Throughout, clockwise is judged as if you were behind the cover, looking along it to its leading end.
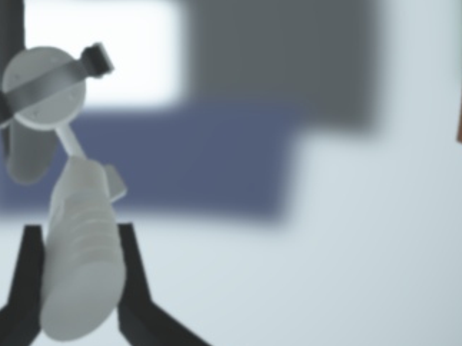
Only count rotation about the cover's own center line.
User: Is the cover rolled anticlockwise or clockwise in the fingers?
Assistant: Clockwise
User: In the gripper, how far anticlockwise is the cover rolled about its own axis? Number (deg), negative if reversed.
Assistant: -23
